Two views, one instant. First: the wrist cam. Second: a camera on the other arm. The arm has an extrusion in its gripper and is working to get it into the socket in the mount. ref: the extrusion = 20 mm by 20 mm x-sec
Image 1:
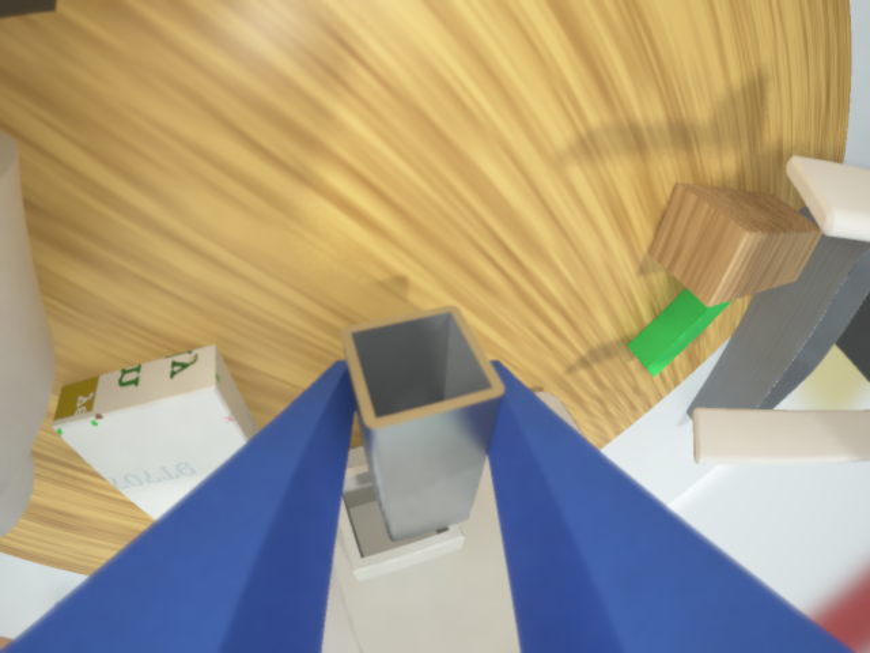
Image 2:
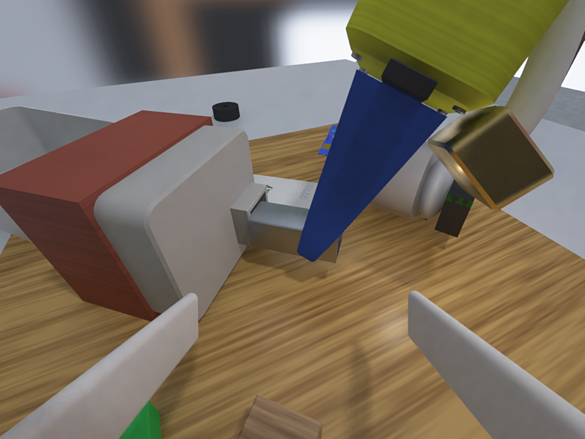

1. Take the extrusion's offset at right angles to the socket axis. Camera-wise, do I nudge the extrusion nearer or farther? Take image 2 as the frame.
farther
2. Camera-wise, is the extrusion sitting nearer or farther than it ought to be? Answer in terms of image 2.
nearer
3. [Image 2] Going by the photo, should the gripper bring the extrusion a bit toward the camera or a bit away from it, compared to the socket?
A bit away from the camera, 5.0 mm.
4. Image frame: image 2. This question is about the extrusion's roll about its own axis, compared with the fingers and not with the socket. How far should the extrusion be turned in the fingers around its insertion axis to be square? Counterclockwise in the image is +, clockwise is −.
-17°
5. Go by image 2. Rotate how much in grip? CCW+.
-17°
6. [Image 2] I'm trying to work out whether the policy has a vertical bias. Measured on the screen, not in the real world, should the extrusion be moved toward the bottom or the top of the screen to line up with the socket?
Top
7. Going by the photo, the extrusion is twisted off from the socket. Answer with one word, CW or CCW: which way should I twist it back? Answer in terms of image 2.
CCW
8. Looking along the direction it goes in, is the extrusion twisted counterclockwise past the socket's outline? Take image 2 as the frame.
No.
